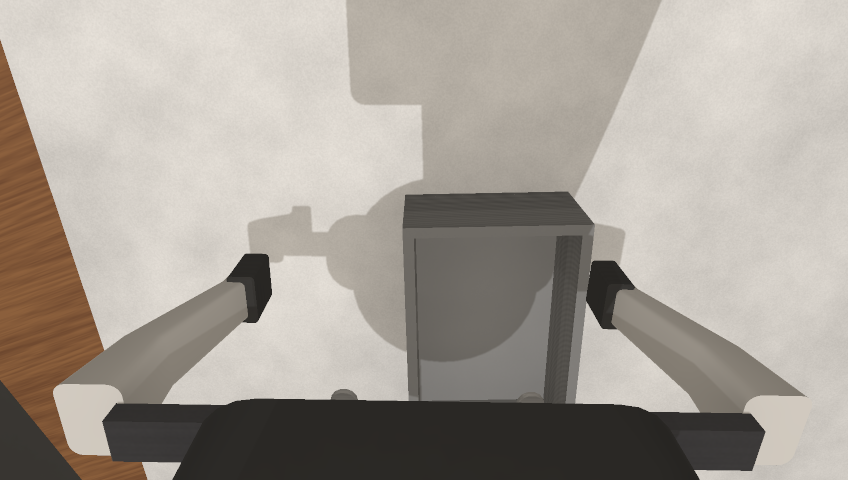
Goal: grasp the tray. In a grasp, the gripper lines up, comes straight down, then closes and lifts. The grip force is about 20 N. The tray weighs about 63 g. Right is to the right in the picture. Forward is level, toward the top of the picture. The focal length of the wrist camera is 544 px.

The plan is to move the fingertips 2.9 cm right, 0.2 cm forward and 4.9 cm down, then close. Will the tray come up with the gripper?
Yes.

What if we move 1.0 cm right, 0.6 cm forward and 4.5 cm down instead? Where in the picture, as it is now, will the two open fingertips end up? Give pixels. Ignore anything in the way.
[326, 207] and [583, 212]

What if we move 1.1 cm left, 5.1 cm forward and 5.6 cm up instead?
[97, 159] and [651, 171]
